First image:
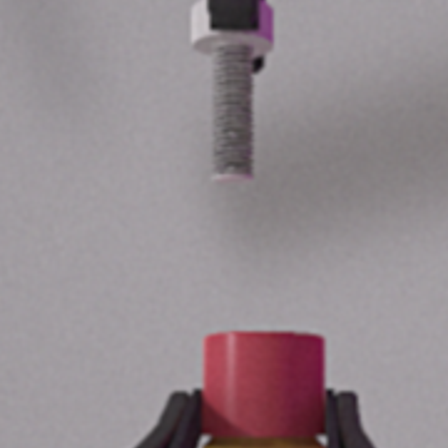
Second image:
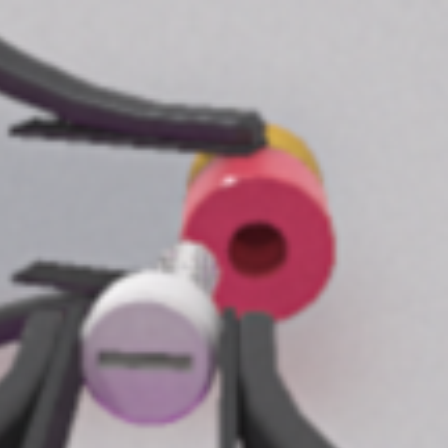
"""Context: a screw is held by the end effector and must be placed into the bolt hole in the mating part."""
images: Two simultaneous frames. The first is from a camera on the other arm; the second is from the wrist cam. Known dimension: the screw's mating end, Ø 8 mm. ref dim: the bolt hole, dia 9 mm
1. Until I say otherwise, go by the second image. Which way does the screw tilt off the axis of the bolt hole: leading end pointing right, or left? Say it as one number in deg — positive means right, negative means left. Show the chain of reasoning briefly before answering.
Leading end at (187, 271)
30 mm back along its center line: (149, 353)
If it were straight, that would be at (178, 354)
The difference has a component of 29.6 px left
At about 9.24 px/mm, that's 29.6 / 9.24 = 3.2 mm
Its back end leans asin(3.2 / 30) = 6° that way, so its leading end points right
Answer: 6
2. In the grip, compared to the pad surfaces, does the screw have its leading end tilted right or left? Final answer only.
Right
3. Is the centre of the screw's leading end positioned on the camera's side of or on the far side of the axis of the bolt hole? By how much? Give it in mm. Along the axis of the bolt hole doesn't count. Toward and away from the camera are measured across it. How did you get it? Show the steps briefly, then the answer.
The second image: leading end at (187, 271), bolt hole at (257, 250)
The first image: leading end at (233, 180), bolt hole at (264, 336)
Let g be the gap along the axis, d the offset away from the second image's camera, and s the offset to the right in the second image
s ≈ -9.5 mm
In the second image it looks 2.3 mm out along the axis: 0.28 g + 0.96 d + 0.07 s = 2.3
In the first image it looks 28.8 mm out along the axis: 1.0 g + 0.01 d - 0.1 s = 28.8
Solving: g = 27.9 mm, d = -5.0 mm
Answer: Camera's side, 5.0 mm
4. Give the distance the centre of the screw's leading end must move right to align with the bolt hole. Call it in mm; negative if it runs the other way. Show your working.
Leading end at (187, 271), bolt hole at (257, 250)
Gap along the axis ≈ 28.1 mm
Pushed straight in, it lands at (193, 214)
Its miss has a component of 65.1 px left
Scale that way ≈ 6.87 px/mm
Offset = 65.1 / 6.87 = 9.5 mm
Answer: 9.5
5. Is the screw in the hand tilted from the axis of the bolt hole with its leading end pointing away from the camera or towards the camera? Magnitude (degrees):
0°
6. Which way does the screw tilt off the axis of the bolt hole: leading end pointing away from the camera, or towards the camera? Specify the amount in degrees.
0°
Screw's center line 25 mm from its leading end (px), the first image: (233, 46)
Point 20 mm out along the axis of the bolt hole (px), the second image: (259, 293)
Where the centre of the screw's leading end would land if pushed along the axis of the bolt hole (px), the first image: (231, 331)
